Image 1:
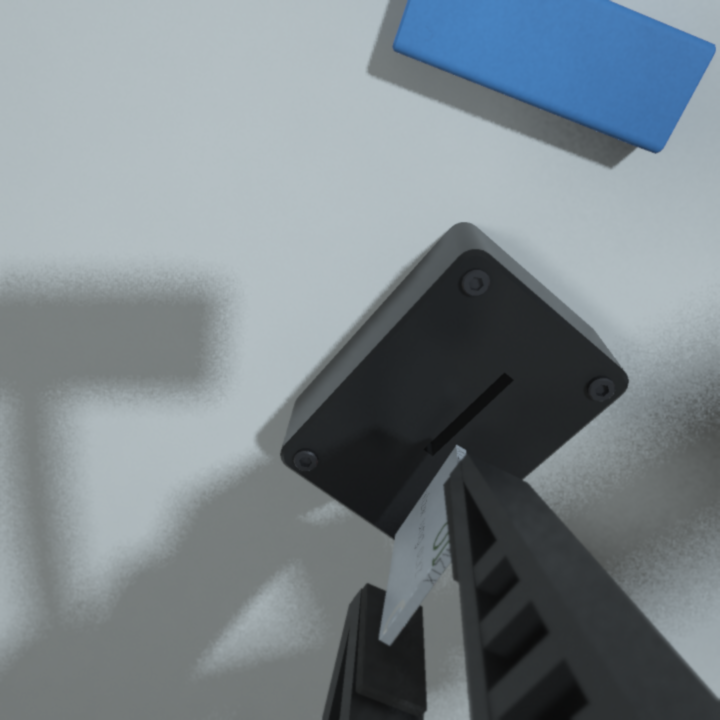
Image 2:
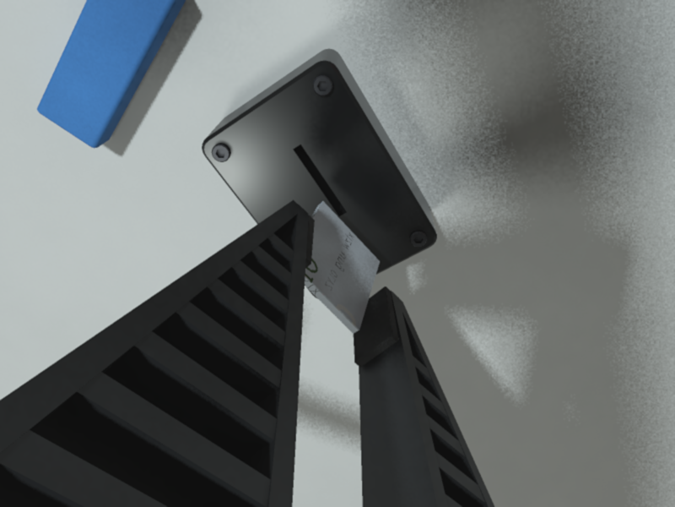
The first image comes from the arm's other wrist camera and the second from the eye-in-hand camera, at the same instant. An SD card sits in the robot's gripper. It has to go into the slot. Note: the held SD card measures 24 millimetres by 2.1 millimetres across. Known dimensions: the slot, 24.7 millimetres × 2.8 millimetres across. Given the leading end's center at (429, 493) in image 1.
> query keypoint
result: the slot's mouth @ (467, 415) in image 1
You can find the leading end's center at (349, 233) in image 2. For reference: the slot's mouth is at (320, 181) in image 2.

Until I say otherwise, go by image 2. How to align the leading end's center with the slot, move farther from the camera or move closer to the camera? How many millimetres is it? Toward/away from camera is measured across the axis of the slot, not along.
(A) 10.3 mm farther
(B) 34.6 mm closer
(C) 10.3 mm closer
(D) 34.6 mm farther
C
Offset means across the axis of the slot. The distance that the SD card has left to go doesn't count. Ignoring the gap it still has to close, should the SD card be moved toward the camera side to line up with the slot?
Yes
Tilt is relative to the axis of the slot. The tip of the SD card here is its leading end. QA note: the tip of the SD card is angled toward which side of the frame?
Right
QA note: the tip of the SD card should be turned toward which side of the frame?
Left
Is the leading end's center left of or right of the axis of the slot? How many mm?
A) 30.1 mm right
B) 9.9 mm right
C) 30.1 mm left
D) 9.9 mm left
B
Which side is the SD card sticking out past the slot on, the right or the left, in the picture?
right
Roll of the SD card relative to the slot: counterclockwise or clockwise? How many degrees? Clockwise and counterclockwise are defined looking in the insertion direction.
Counterclockwise, 11 degrees
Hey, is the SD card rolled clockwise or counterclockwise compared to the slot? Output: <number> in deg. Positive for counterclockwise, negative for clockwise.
+11
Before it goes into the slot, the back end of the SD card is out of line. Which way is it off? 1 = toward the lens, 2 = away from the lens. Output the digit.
2
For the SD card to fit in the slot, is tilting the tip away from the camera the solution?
Yes
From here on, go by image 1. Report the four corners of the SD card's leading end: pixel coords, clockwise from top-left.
(456, 444), (465, 449), (404, 539), (395, 534)
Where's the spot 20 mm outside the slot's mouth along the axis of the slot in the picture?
(478, 471)
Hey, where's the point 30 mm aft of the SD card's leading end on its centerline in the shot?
(423, 582)
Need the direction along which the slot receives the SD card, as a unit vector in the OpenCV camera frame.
[0.05, -0.43, 0.90]
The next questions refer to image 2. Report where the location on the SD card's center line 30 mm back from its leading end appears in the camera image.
(323, 293)
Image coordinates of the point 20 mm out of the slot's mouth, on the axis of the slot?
(315, 209)
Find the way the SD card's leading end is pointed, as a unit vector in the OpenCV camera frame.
[0.23, -0.51, 0.83]
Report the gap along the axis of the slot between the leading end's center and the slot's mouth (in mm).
11.2 mm
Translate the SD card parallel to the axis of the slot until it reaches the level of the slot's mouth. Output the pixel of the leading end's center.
(350, 216)
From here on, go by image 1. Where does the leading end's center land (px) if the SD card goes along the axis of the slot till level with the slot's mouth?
(427, 461)
